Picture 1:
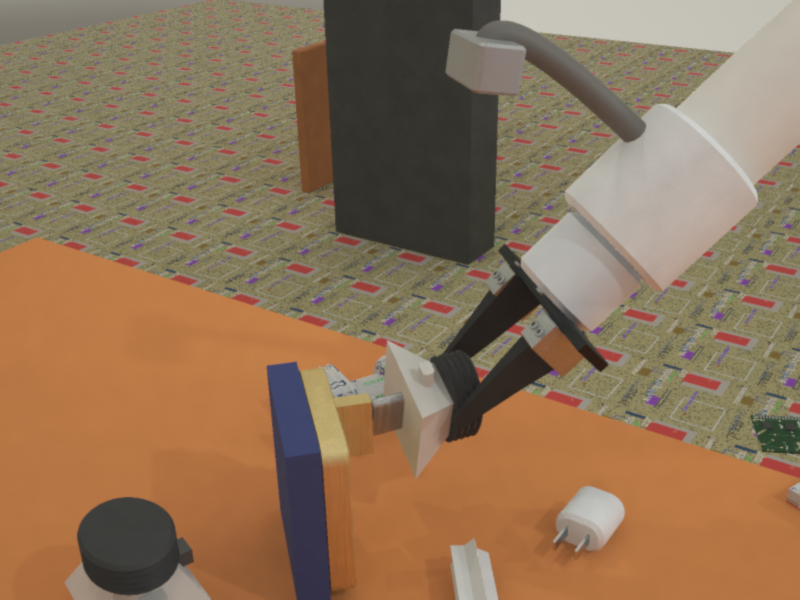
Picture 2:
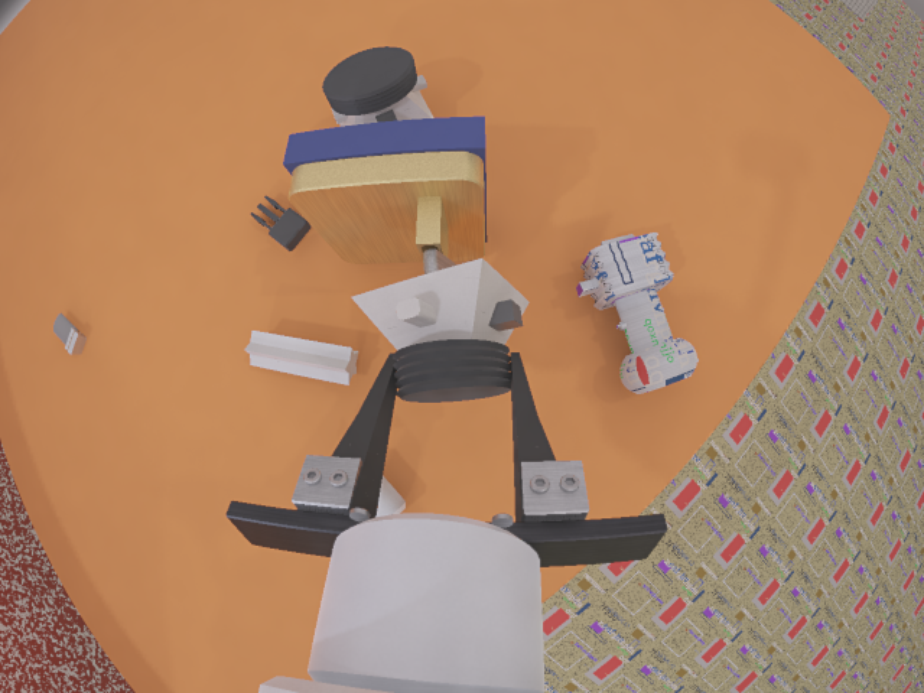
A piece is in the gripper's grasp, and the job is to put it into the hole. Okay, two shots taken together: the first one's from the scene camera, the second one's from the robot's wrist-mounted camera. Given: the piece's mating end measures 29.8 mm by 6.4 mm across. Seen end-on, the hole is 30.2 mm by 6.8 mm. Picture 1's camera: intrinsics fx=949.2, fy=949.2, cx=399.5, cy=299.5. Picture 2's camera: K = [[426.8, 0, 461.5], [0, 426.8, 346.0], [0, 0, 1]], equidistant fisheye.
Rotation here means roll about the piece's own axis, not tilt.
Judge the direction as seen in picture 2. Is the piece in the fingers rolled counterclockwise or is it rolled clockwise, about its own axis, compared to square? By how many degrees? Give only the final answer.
21° counterclockwise
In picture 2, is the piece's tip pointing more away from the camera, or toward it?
Away
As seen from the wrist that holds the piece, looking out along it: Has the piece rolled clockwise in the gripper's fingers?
No
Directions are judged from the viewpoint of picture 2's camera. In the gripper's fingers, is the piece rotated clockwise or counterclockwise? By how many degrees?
21° counterclockwise
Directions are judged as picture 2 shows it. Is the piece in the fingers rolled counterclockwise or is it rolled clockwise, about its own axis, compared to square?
Counterclockwise
